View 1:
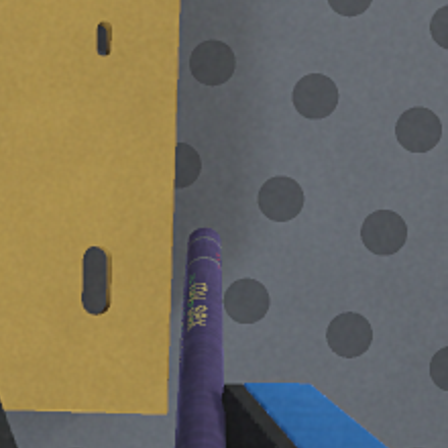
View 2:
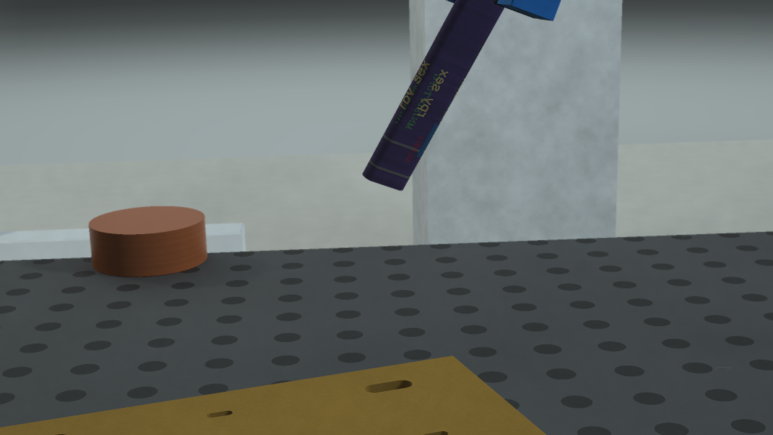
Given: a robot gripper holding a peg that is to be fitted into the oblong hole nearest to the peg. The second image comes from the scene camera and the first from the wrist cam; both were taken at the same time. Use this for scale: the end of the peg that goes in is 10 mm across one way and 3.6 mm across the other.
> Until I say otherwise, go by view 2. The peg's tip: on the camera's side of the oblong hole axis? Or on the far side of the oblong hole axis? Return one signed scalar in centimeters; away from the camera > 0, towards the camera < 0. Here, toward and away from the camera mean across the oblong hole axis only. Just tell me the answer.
0.02
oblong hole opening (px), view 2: (388, 386)
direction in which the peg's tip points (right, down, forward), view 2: [-0.46, 0.82, 0.35]
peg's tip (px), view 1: (201, 268)
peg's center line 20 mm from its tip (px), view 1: (200, 338)
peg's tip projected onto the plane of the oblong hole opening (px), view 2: (387, 385)
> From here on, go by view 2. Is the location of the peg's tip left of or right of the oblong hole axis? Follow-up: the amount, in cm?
0.02 cm left
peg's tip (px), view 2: (382, 181)
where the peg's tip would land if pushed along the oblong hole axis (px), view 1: (98, 279)
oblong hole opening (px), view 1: (96, 280)
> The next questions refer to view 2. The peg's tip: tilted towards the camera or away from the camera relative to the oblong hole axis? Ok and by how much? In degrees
9° away
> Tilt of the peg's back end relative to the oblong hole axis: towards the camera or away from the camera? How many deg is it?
9° towards
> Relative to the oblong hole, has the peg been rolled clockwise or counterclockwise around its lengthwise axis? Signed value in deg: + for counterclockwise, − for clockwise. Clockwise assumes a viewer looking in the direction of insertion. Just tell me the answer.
1
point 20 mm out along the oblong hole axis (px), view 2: (386, 300)
